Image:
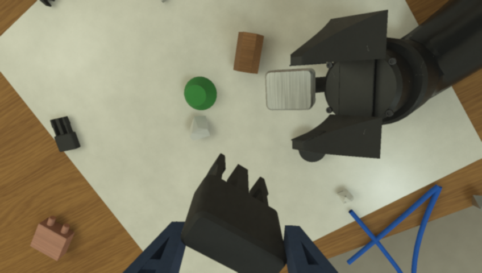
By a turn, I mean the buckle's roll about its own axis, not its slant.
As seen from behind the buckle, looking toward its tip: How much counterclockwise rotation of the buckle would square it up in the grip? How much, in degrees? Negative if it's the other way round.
30.6

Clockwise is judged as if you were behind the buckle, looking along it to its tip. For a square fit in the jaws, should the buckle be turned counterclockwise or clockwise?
counterclockwise
